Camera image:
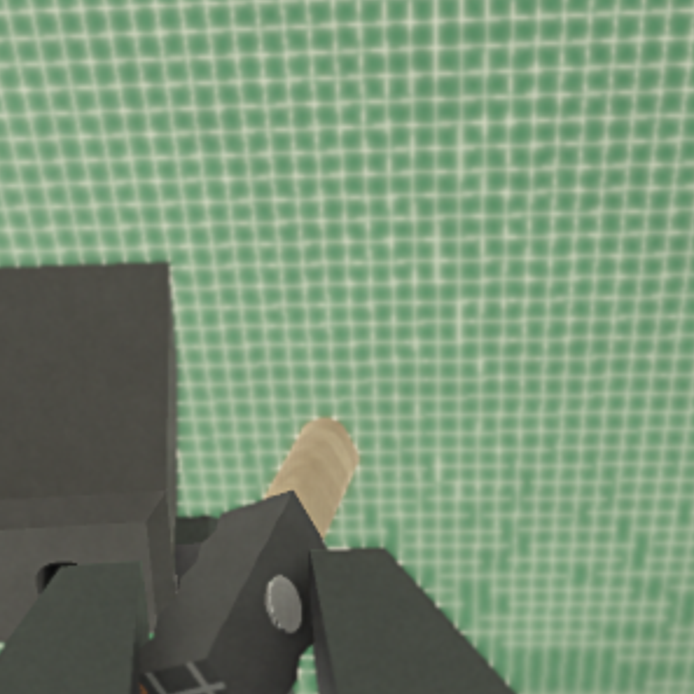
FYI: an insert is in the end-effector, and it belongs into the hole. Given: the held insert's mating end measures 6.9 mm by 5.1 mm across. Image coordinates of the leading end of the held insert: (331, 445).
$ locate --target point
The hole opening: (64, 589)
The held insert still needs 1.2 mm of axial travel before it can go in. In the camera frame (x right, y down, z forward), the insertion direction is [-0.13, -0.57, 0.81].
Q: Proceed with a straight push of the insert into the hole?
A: No. Tilt the insert's back end 21° right, pivoting on its leading end. Twist it 29° clockwise, as seen from its back end. Shift the insert 28.2 mm left and 19.1 mm away from the camera. Then push it straight in.
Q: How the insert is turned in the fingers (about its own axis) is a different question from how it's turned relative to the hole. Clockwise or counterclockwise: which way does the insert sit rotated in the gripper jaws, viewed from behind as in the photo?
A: Counterclockwise
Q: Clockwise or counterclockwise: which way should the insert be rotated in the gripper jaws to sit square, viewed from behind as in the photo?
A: Clockwise
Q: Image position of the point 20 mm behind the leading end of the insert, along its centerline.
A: (272, 561)
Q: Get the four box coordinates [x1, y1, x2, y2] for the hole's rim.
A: [35, 561, 93, 616]
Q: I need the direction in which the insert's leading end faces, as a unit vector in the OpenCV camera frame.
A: [0.25, -0.55, 0.80]
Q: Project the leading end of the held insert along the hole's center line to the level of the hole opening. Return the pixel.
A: (329, 438)
